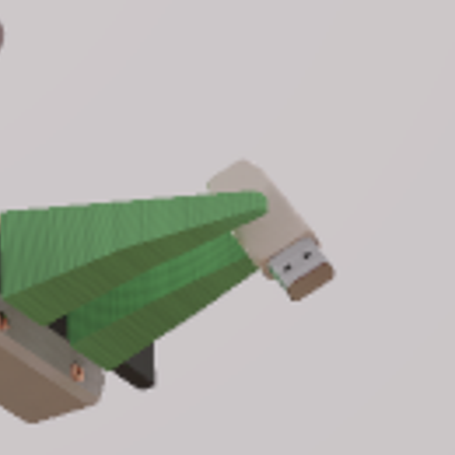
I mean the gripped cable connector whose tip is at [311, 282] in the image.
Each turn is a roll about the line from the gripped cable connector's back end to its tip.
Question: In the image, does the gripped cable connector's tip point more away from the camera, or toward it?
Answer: toward
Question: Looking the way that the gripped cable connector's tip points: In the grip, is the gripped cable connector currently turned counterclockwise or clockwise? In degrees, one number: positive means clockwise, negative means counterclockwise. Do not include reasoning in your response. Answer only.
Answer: -16
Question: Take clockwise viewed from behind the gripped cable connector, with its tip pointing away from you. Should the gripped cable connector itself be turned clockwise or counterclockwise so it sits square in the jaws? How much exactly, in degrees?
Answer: 16 degrees clockwise
